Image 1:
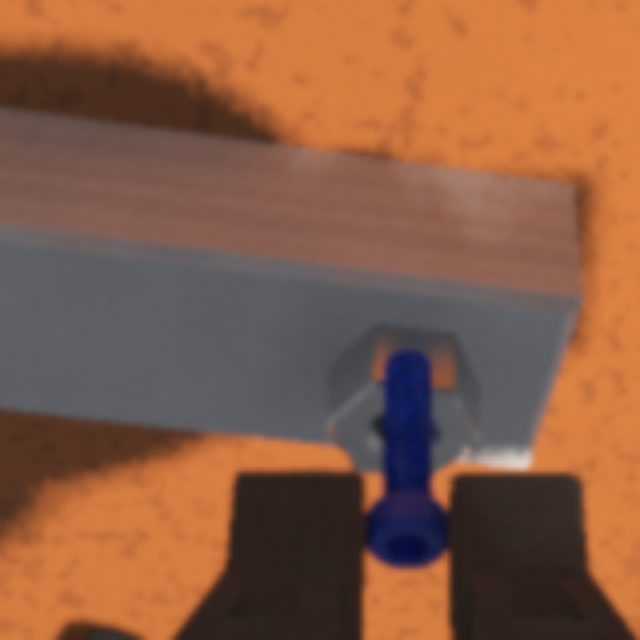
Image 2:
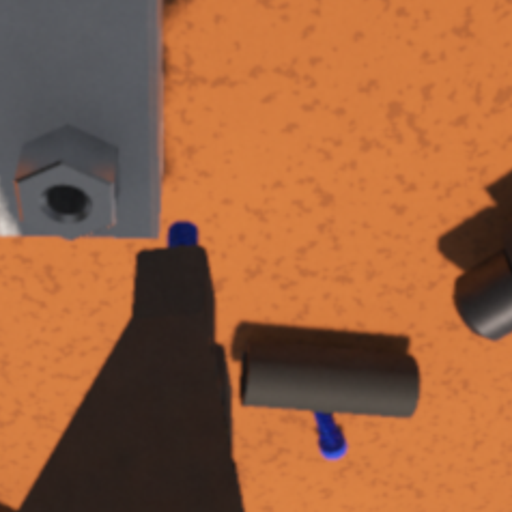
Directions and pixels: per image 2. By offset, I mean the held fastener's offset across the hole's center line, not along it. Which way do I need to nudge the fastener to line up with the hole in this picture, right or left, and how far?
Left, 14.9 mm
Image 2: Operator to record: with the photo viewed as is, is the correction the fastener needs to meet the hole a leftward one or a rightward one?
Leftward
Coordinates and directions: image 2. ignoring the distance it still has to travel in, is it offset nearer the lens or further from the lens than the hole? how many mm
nearer the lens, 3.6 mm
